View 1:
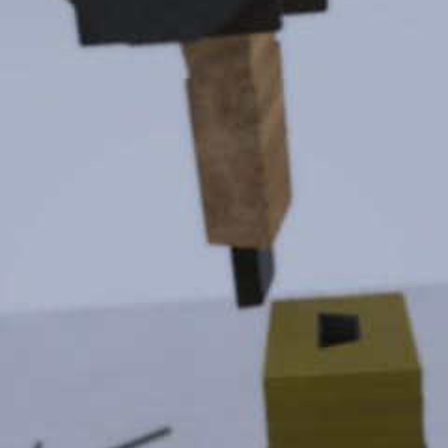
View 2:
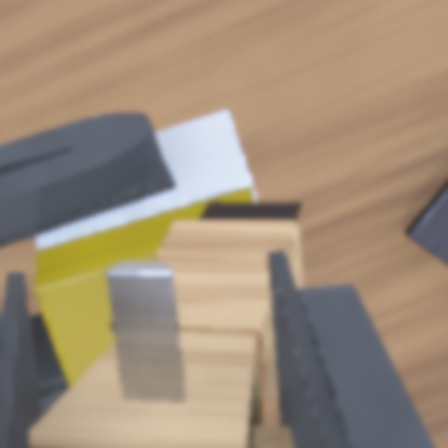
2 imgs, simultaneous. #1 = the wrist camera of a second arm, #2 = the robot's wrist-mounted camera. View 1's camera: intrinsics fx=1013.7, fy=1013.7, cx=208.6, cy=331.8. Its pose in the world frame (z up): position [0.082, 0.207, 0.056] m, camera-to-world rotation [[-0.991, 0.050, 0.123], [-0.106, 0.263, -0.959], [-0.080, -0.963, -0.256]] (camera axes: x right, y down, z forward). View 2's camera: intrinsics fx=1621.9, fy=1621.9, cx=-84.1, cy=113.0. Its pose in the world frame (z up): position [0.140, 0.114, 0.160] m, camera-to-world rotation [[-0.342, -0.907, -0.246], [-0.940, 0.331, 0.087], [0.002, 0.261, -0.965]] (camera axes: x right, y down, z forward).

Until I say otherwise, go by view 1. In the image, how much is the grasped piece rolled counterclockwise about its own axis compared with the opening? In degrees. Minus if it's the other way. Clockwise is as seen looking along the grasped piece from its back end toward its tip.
-12
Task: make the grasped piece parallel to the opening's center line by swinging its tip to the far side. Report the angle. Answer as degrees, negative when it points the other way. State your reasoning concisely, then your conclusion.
If it were straight, the grasped piece would be seen about 71° from end-on
It's seen about 56° from end-on
Its back end leans 71 - 56 = 15° to the near side, so its tip points to the far side
So: -15
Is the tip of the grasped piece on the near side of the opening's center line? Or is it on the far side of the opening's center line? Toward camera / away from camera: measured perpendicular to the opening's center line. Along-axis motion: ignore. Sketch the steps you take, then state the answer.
View 1: tip at x=258, y=291, opening at x=338, y=328
View 2: tip at x=257, y=213, opening at x=171, y=329
Let g be the gap along the axis, d the offset away from view 1's camera, and s the offset to the right in view 1
s ≈ -7.9 mm
In view 1 it looks 4.5 mm out along the axis: 0.93 g + 0.36 d + 0.02 s = 4.5
In view 2 it looks 8.2 mm across the axis (right is positive): 0.97 d + 0.23 s = 8.2
Solving: g = 1.0 mm, d = 10.3 mm
So: far side
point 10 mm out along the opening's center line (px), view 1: x=332, y=229
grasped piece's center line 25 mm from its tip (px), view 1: x=234, y=69
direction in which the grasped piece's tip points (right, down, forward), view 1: [0.12, 0.80, 0.59]
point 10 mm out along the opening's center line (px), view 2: x=177, y=380
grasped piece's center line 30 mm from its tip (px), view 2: x=182, y=399
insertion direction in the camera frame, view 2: [0.10, -0.28, 0.95]
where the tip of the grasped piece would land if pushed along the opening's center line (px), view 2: x=255, y=209
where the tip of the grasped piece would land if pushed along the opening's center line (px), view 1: x=259, y=300
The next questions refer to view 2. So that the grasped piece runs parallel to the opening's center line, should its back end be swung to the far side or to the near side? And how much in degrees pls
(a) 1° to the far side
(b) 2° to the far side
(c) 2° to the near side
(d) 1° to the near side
c
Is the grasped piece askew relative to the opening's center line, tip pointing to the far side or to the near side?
near side
